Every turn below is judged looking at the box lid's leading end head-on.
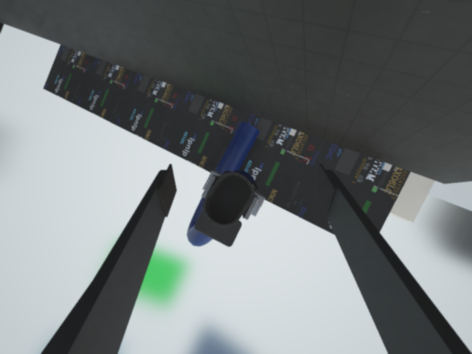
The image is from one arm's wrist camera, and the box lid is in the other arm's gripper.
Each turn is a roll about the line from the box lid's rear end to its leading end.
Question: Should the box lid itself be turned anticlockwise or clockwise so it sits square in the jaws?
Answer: anticlockwise
